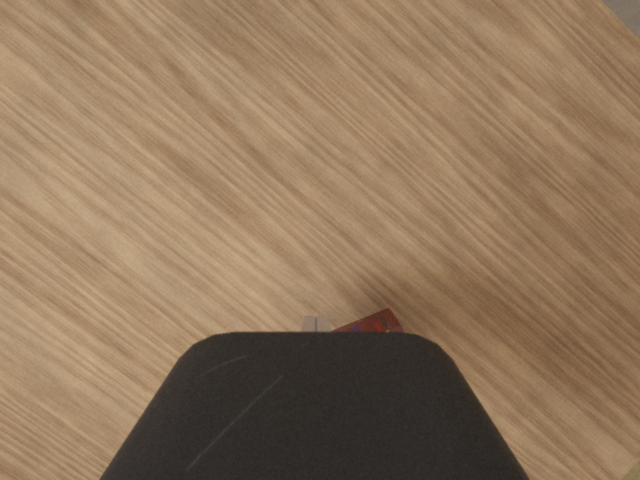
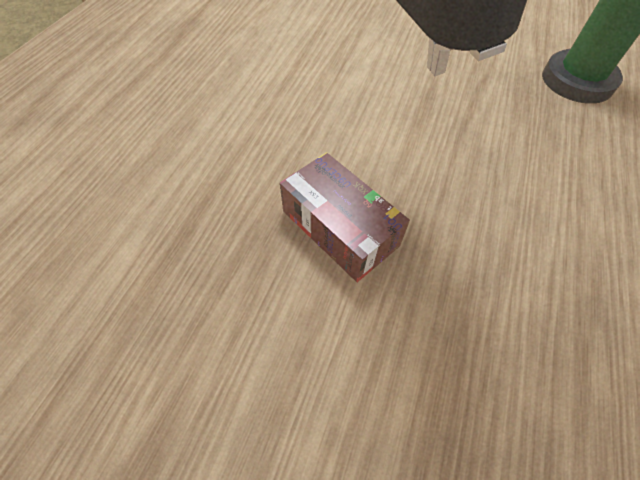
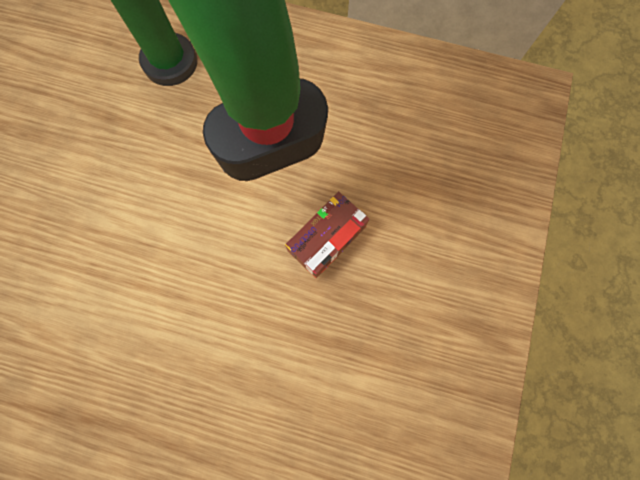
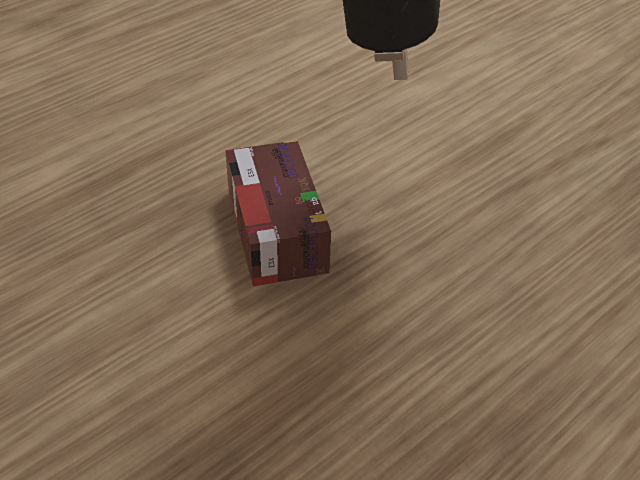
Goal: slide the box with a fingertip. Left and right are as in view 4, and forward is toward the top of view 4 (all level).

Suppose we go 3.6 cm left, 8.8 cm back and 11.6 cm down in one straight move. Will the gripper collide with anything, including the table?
No
